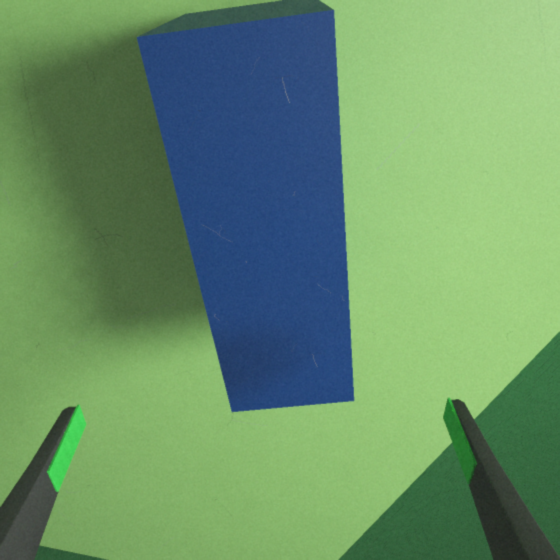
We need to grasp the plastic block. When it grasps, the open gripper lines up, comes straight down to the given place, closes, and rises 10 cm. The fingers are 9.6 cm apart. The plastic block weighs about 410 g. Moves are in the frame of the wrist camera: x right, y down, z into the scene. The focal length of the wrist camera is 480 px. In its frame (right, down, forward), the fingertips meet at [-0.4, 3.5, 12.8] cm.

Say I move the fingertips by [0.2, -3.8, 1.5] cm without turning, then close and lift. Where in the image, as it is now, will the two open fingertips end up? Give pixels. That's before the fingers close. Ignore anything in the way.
[111, 270] and [435, 264]

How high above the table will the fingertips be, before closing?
8.0 cm

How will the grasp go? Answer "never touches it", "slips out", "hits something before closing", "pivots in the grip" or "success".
never touches it

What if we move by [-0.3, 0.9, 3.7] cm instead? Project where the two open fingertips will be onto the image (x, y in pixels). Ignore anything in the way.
[118, 409] and [399, 403]

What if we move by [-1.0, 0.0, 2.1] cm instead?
[79, 395] and [390, 389]
